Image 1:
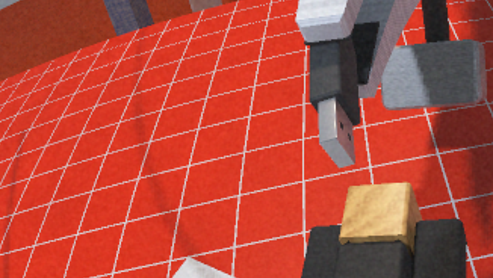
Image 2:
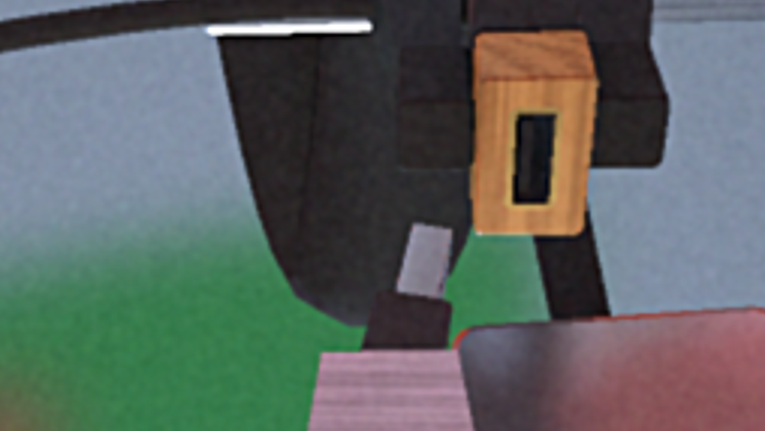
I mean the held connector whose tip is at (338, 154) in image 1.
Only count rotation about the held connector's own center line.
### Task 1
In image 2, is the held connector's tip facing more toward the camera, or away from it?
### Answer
Away
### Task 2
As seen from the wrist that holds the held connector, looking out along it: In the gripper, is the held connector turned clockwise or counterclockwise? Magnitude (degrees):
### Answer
Clockwise, 4°
